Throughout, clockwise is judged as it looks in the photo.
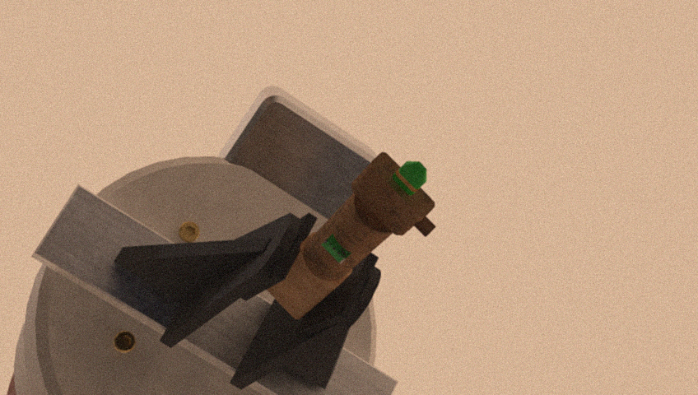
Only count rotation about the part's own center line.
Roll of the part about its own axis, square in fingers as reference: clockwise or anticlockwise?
Clockwise
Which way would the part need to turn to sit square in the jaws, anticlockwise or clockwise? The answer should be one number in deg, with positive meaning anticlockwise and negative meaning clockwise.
17
